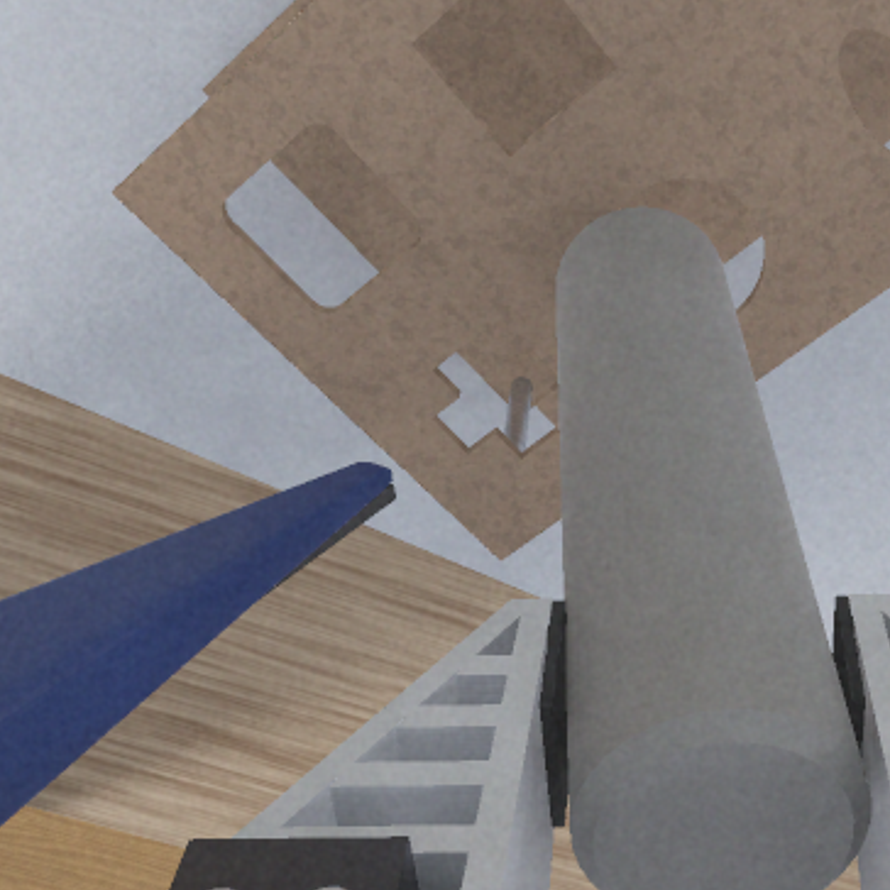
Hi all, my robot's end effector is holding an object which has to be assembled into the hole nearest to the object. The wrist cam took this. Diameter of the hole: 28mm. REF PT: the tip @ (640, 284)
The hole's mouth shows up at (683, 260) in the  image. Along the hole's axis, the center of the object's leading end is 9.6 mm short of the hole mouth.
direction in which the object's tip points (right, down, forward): [-0.08, -0.58, 0.81]
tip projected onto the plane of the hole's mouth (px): (639, 262)
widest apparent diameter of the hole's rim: 164 px
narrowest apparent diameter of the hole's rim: 155 px
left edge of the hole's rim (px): (601, 264)
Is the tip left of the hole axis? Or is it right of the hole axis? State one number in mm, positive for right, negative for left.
-7
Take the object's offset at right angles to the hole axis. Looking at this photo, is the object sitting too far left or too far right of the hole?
It's sitting too far left.
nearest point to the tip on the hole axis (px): (685, 282)
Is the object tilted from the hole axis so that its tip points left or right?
left
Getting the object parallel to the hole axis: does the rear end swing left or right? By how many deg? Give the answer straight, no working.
3 degrees left
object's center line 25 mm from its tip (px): (650, 351)
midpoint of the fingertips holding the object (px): (700, 657)
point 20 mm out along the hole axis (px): (687, 308)
